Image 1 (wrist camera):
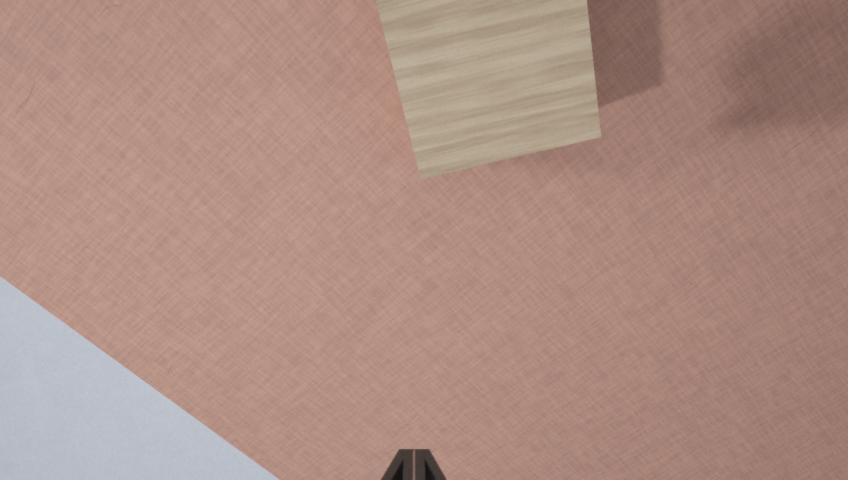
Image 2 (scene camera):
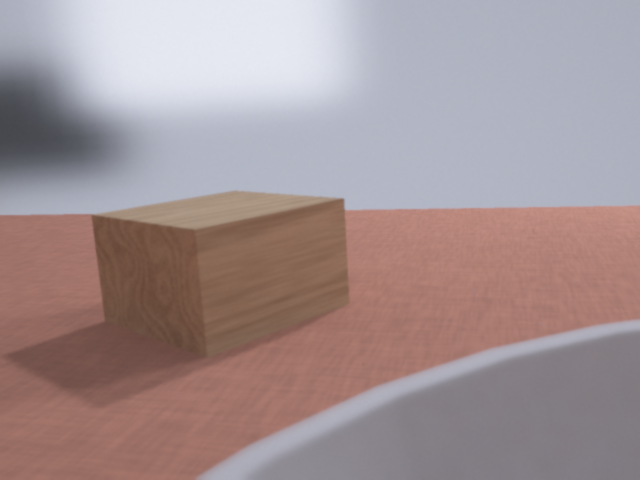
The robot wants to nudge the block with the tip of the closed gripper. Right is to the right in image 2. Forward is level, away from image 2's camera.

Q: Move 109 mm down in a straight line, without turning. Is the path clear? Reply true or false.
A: true
